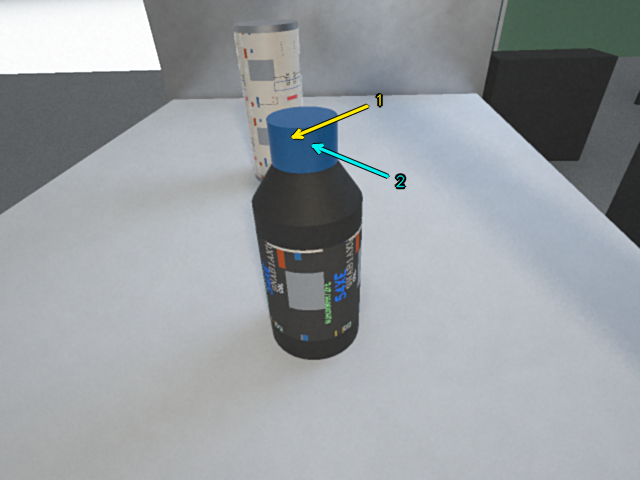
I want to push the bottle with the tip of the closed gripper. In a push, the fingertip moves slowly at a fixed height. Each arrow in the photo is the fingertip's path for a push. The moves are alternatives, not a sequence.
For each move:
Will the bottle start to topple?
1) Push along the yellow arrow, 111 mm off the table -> Yes.
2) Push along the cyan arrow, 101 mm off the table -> Yes.
